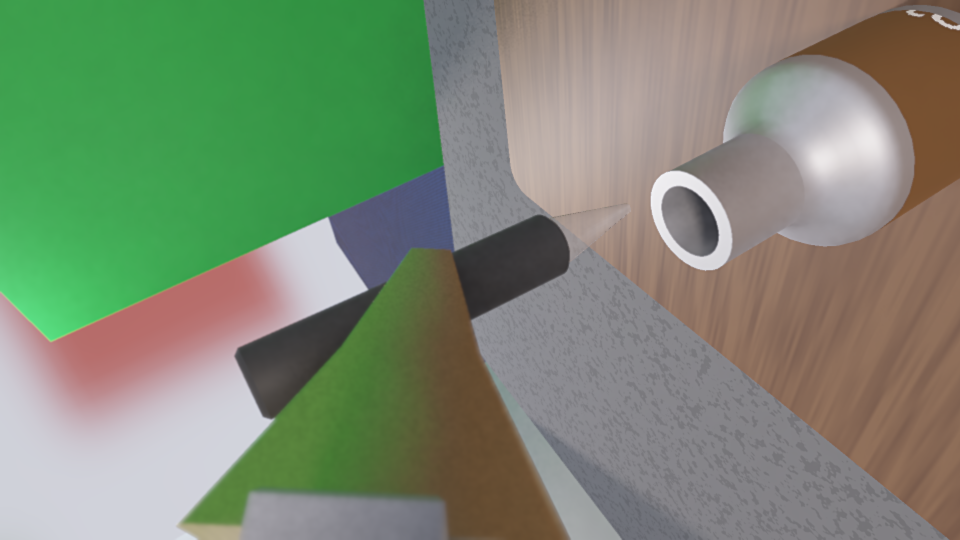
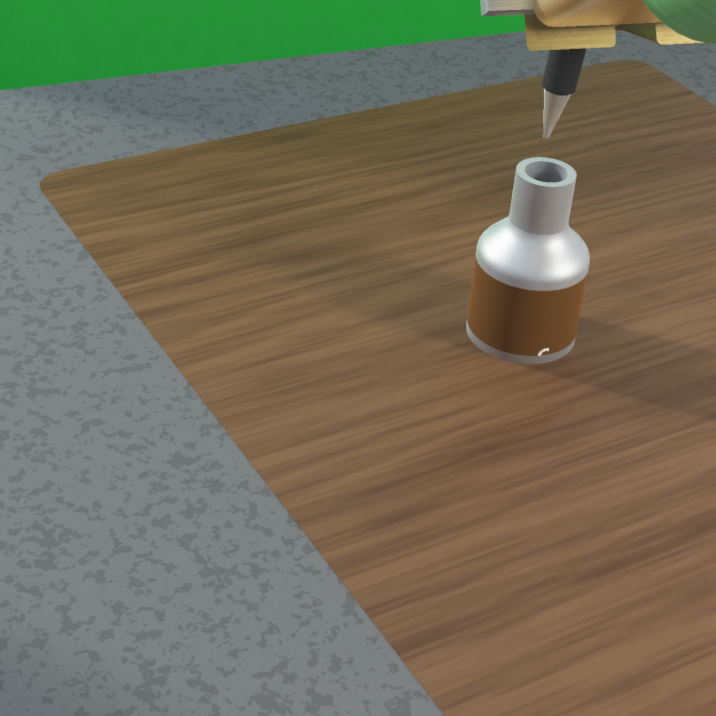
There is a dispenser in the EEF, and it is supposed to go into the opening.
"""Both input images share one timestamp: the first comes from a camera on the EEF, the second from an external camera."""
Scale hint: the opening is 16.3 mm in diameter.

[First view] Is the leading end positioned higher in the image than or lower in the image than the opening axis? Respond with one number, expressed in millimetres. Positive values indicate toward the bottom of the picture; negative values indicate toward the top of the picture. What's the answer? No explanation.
-8.6

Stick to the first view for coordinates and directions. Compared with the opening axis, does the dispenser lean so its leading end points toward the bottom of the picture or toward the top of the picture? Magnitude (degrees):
Down, 2°

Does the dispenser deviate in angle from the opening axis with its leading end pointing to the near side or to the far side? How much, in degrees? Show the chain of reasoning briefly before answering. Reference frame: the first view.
If it were straight, the dispenser would be seen about 58° from end-on
It's seen about 53° from end-on
Its tail end leans 58 - 53 = 5° to the near side, so its leading end points to the far side
So: Far side, 5°

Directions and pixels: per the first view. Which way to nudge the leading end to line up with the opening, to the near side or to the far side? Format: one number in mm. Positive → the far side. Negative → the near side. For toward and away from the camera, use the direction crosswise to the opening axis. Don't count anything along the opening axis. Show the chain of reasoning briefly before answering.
The first view: leading end at (627, 207), opening at (688, 221)
The second view: leading end at (545, 137), opening at (546, 171)
Let g be the gap along the axis, d the offset away from the first view's camera, and s the offset downward in the first view
s ≈ -8.6 mm
In the first view it looks 9.1 mm out along the axis: 0.81 g + 0.59 d + 0.02 s = 9.1
In the second view it looks -2.2 mm across the axis (right is positive): -1.0 d = -2.2
Solving: g = 9.8 mm, d = 2.2 mm
So: -2.2
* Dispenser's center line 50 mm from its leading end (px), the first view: (417, 306)
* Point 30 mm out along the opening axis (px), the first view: (574, 285)
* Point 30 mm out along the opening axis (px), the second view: (558, 98)
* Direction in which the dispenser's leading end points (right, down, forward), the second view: [-0.15, 0.81, 0.56]
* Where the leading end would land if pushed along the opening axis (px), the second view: (542, 160)
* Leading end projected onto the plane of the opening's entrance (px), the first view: (663, 189)

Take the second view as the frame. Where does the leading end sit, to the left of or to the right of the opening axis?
Left

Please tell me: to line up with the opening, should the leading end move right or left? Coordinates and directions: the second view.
Right
